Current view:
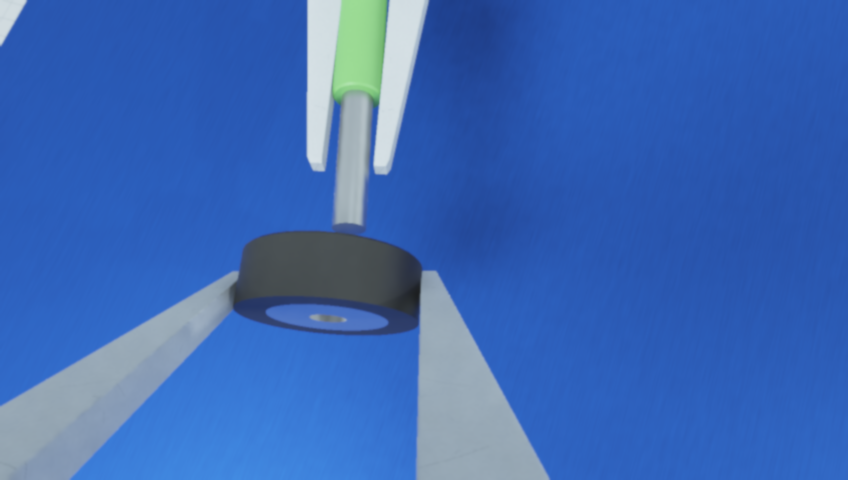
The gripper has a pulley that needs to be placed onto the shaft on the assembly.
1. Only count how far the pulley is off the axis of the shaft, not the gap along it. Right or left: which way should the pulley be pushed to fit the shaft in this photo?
It should be pushed to the right.
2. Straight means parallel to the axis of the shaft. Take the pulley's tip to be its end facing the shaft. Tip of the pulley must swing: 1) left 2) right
1
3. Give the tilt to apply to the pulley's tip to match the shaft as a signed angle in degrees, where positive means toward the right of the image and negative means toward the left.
-2.1°
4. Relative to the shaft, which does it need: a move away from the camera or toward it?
toward
